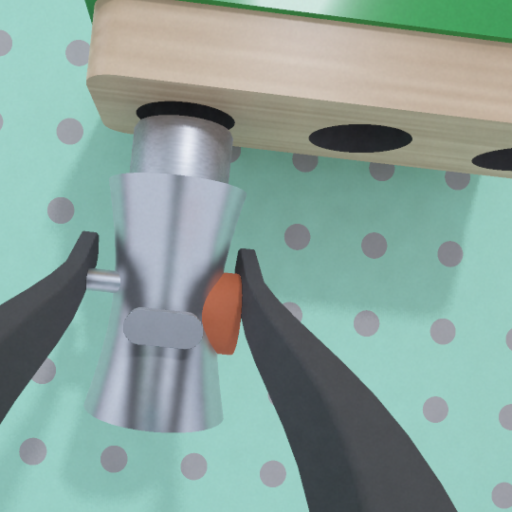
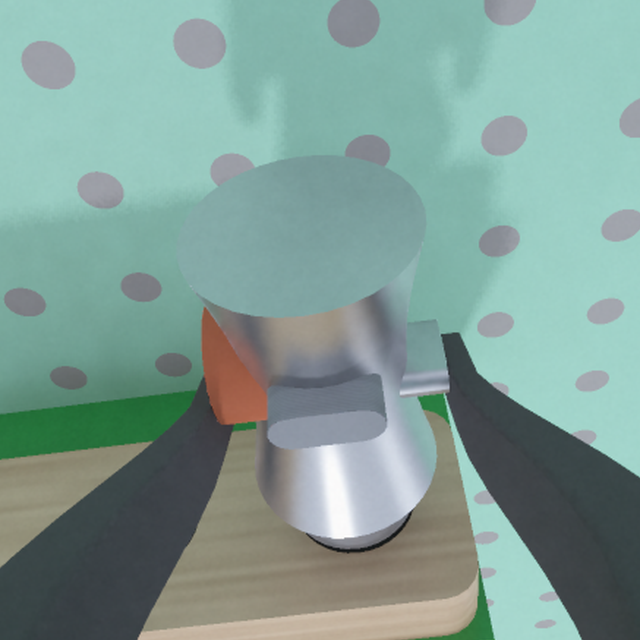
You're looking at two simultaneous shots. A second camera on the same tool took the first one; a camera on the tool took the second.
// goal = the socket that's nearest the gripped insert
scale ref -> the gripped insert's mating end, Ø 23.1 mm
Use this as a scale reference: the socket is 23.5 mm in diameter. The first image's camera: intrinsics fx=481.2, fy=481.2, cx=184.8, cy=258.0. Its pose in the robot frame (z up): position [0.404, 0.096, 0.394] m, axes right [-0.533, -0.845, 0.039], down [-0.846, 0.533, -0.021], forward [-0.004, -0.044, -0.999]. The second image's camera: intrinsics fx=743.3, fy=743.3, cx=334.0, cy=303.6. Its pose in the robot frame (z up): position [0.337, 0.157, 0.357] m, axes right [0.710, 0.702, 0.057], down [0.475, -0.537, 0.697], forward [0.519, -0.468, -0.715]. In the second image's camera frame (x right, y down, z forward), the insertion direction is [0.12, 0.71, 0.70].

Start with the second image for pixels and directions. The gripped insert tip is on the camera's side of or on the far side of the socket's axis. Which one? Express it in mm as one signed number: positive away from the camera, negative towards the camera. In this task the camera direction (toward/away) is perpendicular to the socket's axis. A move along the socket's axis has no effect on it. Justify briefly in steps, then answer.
The second image: tip at (352, 494), socket at (353, 495)
The first image: tip at (184, 131), socket at (185, 119)
Let g be the gap along the axis, d the offset away from the second image's camera, and s the offset to the right in the second image
s ≈ -0.1 mm
In the second image it looks 0.4 mm out along the axis: 0.52 g + 0.85 d = 0.4
In the first image it looks 2.7 mm out along the axis: 0.95 g + 0.3 d + 0.03 s = 2.7
Solving: g = 3.3 mm, d = -1.6 mm
Answer: -1.6
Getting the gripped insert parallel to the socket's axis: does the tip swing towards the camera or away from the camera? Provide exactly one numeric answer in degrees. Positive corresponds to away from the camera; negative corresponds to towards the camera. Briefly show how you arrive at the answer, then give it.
Tip at (352, 494)
50 mm back along its center line: (315, 307)
If it were straight, that would be at (315, 306)
The difference has a component of 0.6 px towards the camera
At about 4.95 px/mm, that's 0.6 / 4.95 = 0.1 mm
Its tail end leans asin(0.1 / 50) = 0° that way
Answer: 0
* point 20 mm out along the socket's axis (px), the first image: (176, 203)
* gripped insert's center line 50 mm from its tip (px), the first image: (161, 345)
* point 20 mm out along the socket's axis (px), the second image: (342, 435)
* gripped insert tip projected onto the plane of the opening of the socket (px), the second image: (354, 503)
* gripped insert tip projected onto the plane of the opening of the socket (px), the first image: (185, 117)
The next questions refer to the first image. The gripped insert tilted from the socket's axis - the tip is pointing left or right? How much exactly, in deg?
0°
